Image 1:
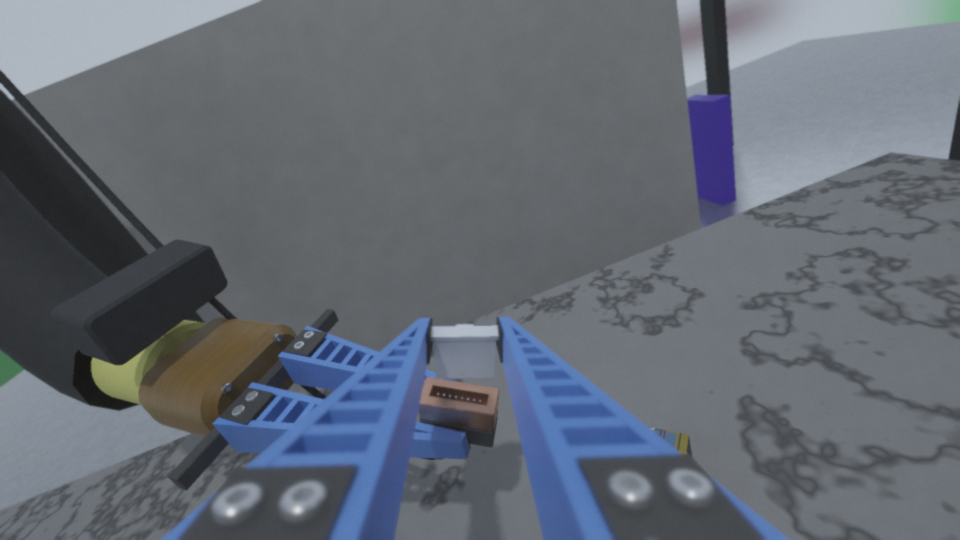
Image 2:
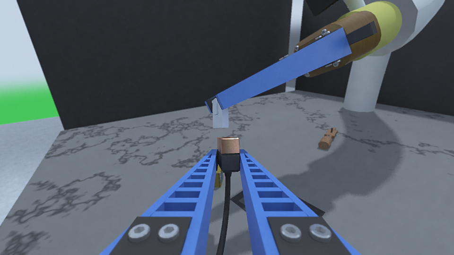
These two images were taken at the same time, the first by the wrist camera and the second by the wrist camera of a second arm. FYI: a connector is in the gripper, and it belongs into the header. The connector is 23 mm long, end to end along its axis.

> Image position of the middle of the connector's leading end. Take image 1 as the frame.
(464, 373)
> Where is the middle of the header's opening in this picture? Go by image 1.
(459, 395)
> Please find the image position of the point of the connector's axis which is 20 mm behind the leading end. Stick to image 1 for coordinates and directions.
(464, 337)
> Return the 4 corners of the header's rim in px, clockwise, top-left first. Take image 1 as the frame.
(432, 384), (488, 394), (486, 405), (428, 395)
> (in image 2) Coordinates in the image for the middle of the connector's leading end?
(220, 128)
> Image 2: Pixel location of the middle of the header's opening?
(227, 137)
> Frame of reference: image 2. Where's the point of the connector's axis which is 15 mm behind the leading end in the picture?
(219, 109)
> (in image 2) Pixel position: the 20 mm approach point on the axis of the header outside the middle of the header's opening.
(226, 112)
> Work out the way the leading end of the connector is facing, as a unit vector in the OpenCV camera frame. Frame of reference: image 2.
[0.03, 1.00, -0.01]
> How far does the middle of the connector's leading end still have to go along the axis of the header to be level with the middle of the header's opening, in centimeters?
0.75 cm
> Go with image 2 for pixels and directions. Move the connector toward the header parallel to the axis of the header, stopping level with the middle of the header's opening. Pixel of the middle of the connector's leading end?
(220, 137)
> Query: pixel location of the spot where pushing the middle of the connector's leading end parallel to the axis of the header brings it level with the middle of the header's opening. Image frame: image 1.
(464, 385)
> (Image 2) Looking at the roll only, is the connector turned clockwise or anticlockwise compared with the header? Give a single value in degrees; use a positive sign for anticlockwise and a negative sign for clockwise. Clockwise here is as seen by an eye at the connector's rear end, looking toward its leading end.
12.8
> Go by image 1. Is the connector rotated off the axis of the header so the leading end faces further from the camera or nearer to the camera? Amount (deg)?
0.0°
